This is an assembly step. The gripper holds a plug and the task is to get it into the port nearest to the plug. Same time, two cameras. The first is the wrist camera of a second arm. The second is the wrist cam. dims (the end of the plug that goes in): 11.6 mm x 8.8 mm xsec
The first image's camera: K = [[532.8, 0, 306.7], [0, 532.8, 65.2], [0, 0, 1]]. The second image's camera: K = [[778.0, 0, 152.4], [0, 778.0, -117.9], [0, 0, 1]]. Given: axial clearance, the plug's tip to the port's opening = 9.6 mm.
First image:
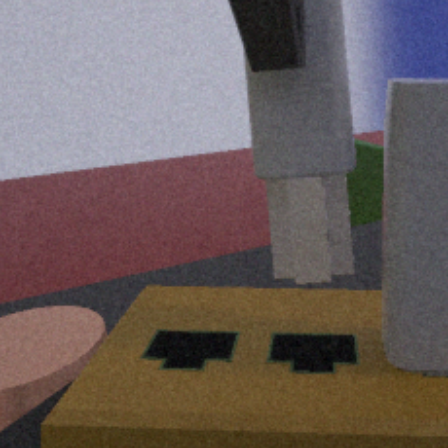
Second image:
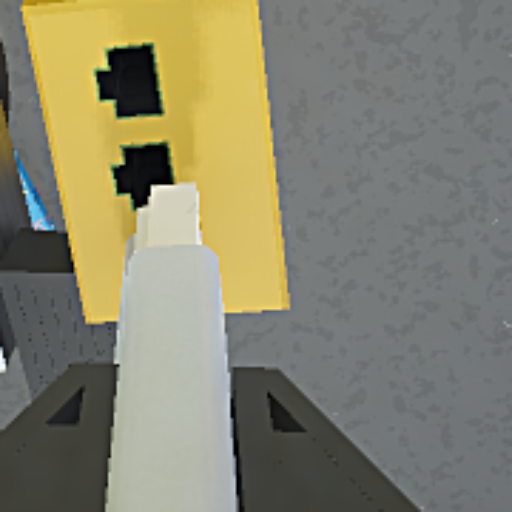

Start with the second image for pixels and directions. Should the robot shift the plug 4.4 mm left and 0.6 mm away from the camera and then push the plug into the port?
No. Tilt the plug's back end 6 deg away from the camera, pivoting on its tip. Then make that move, and push it straight in.
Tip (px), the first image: (315, 268)
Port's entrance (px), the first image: (313, 347)
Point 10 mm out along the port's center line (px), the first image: (314, 278)
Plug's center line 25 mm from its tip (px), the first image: (300, 103)
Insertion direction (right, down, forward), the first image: [-0.01, 1.00, 0.03]
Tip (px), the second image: (177, 218)
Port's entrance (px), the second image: (149, 177)
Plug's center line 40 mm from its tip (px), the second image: (175, 482)
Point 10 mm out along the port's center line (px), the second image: (146, 222)
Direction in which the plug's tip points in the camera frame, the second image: [0.03, -0.21, 0.98]
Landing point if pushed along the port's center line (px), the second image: (177, 175)
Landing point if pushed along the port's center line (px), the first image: (314, 331)
